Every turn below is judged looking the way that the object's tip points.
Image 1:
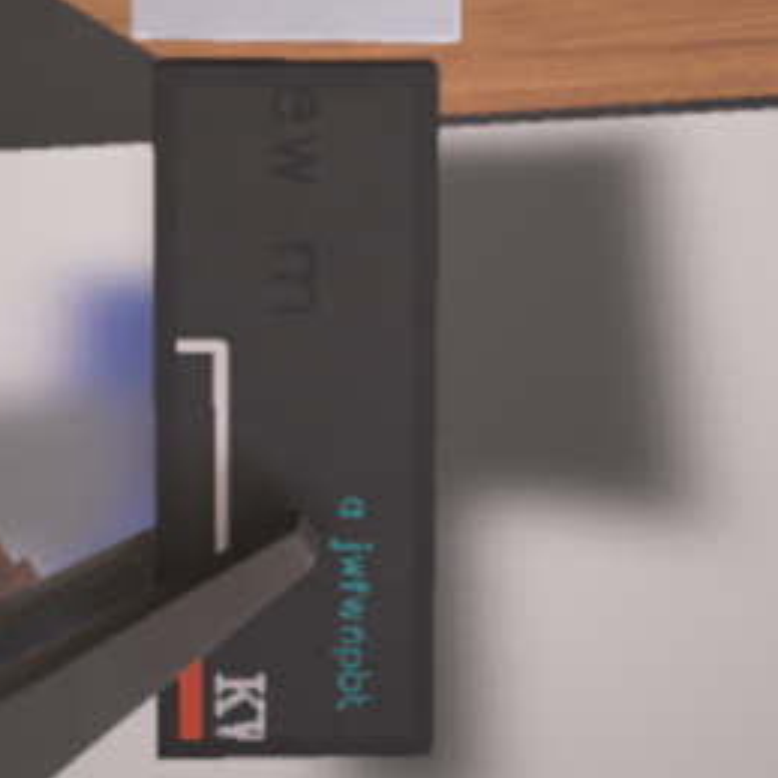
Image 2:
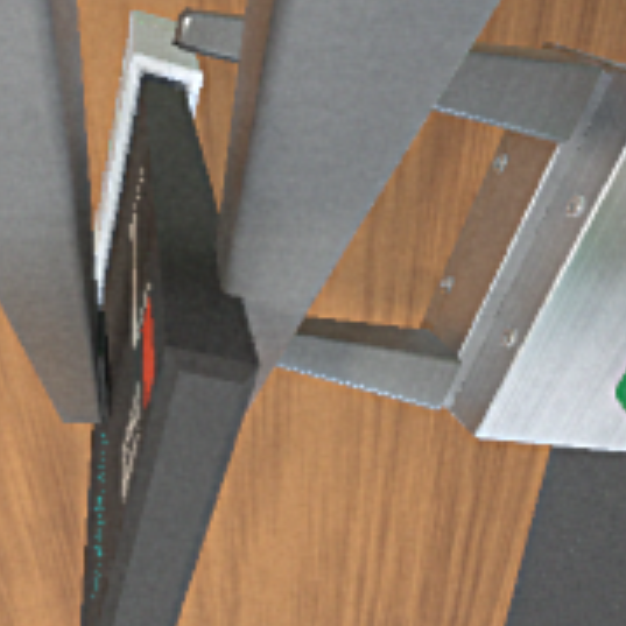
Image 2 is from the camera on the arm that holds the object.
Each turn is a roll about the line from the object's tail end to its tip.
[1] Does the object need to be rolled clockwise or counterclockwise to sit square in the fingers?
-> Counterclockwise
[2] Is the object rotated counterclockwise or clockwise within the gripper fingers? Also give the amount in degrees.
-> 11° clockwise
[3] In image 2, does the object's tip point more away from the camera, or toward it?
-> Away
